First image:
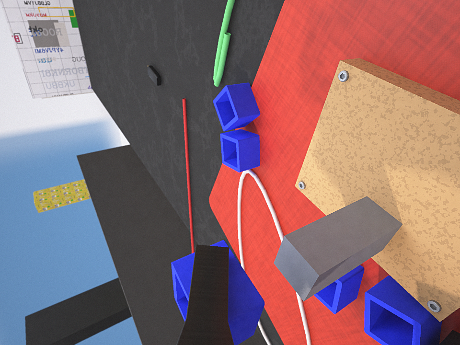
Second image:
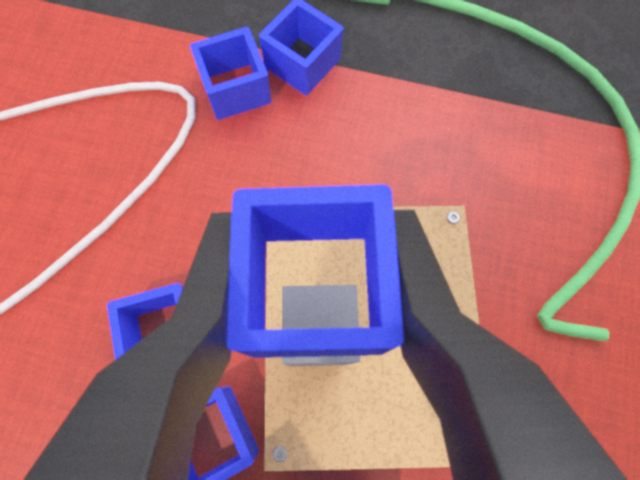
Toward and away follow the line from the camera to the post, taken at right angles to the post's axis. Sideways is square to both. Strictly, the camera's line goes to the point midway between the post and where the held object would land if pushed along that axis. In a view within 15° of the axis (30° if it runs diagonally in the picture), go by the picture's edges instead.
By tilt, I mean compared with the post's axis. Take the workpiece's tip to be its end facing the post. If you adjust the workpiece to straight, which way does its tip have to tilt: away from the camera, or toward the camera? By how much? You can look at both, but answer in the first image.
Away from the camera, 2 degrees
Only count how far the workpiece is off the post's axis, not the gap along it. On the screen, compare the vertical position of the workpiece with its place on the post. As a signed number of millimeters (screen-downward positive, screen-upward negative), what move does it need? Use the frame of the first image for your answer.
+3.9 mm
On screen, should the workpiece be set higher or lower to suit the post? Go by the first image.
lower
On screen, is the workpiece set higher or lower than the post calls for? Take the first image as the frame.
higher
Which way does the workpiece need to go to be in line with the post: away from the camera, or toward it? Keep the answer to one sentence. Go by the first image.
It needs to go toward the camera.
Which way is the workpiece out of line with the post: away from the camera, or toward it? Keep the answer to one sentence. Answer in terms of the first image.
It is out of line away from the camera.
